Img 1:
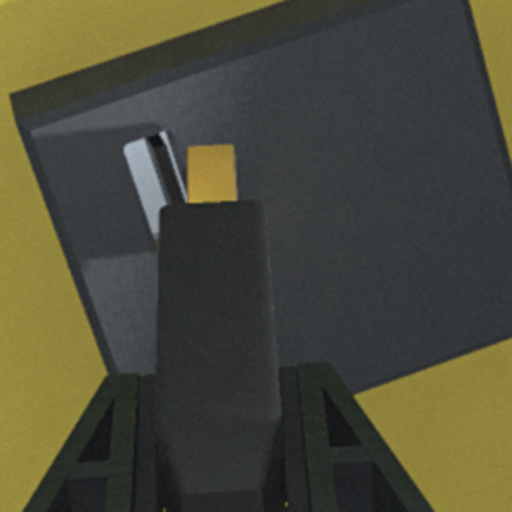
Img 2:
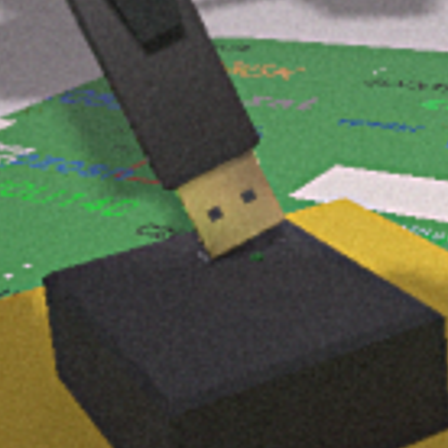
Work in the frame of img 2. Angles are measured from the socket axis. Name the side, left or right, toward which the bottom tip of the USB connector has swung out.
right
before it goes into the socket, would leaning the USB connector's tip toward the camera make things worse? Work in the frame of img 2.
yes
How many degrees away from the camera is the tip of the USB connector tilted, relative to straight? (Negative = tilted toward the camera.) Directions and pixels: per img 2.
-5.1°
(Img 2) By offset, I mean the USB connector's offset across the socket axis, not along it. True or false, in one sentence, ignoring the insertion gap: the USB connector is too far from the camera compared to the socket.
False, it is not too far from the camera.
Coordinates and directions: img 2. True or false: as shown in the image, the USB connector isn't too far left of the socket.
True
